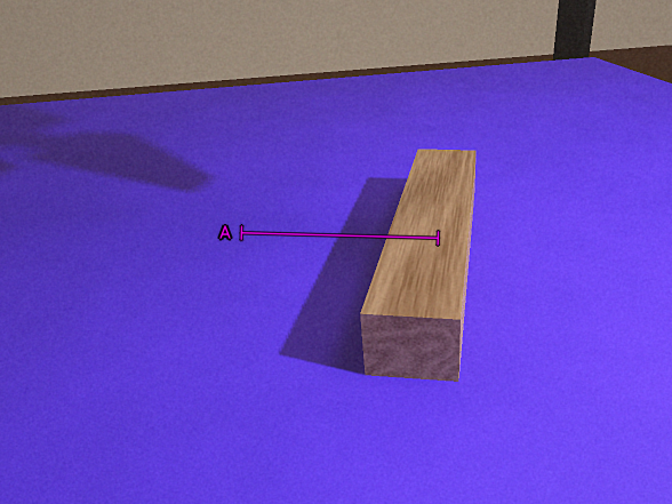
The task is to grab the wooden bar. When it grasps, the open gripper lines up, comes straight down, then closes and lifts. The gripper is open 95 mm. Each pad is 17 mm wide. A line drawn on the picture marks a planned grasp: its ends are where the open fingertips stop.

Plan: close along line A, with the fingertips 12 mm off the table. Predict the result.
A finger hits the wooden bar on the way in.
